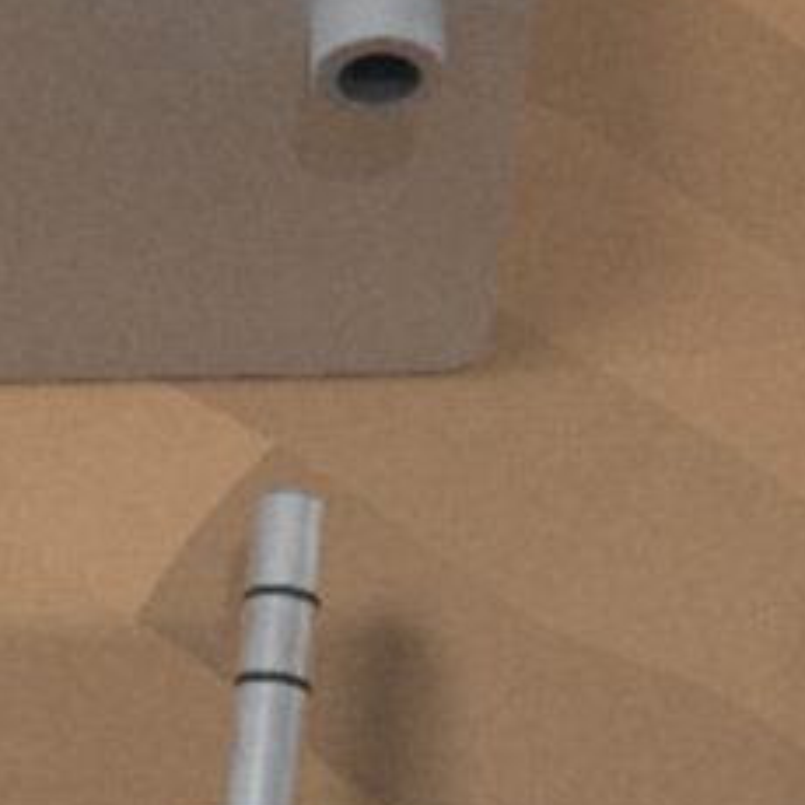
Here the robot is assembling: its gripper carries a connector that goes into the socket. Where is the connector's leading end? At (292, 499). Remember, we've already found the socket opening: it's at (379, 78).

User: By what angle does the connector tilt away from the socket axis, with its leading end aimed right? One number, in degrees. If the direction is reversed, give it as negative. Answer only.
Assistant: 6.1

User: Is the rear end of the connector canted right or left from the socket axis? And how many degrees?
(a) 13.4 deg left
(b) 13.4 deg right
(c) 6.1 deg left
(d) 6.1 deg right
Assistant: c

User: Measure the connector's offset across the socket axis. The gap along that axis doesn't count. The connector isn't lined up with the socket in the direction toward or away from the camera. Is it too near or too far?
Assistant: Too far

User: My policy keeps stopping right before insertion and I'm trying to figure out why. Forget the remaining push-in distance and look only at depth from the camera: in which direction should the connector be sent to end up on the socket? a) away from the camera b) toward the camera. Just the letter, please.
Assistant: b

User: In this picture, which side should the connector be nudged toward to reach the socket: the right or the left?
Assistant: It should be nudged toward the right.

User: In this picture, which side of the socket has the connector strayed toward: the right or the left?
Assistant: It has strayed toward the left.
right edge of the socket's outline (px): (422, 77)
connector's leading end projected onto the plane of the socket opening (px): (290, 261)
